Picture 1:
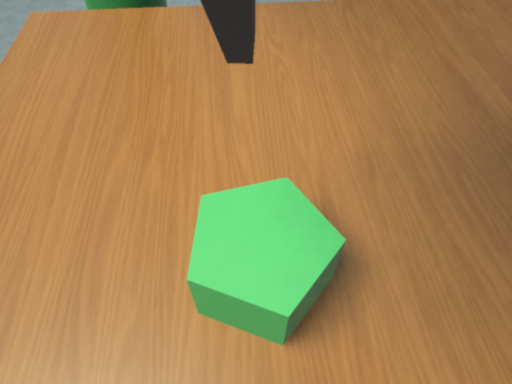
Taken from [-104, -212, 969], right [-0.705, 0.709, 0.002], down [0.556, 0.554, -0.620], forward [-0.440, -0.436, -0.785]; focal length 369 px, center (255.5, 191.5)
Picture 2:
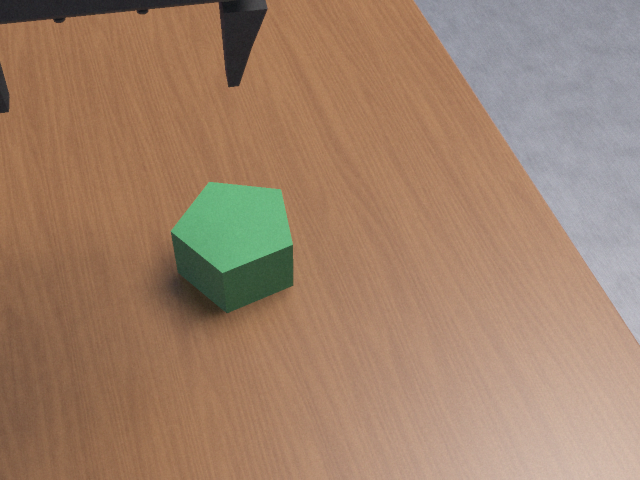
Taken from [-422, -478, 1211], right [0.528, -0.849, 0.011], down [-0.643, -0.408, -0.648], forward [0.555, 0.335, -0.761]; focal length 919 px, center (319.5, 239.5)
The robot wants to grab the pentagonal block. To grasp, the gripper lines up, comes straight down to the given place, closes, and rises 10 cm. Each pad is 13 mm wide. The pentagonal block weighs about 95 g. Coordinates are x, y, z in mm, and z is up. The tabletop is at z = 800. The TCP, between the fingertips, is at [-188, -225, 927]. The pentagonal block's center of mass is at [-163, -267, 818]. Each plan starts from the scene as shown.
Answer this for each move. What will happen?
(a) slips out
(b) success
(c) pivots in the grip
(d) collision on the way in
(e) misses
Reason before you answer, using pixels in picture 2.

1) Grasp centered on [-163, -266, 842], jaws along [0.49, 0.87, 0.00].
Open fingertips: [195, 156] and [275, 279]
Their height above the table: 42 mm
Way in: clear.
Between the pads: nothing. They close 6 mm short of it.
Answer: e

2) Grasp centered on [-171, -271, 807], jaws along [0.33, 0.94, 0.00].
Open fingertips: [186, 215] and [291, 325]
Their height above the table: 7 mm
Way in: clear.
The fingers overlap it by 29 mm from their tips.
Width at the pads: 63 mm
Once gripped, the pads press on it about 20° from head-on.
Weight: about 95 g
Center of mass: [237, 244], 6 mm horizontally from the middle of where it's gripped
The pads can hold that.
Answer: b

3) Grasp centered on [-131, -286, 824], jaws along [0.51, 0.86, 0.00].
Open fingertips: [258, 159] and [338, 277]
Their height above the table: 24 mm
Way in: clear.
The fingers overlap it by 12 mm from their tips.
They meet a corner or a slope.
That's too steep for friction to hold.
Answer: a
